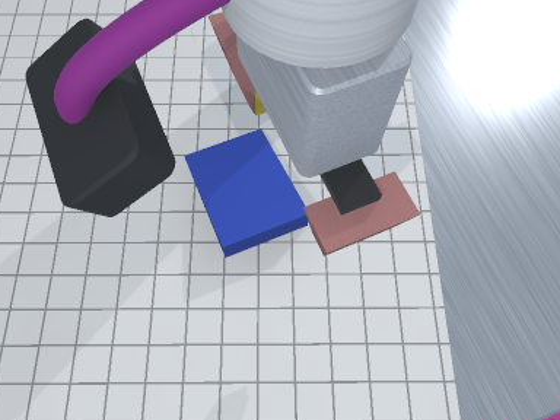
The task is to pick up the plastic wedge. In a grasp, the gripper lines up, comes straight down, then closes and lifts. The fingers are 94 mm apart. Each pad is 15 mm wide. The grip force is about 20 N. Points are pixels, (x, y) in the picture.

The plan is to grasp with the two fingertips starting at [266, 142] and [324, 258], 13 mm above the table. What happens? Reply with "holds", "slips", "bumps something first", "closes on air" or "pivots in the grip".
slips
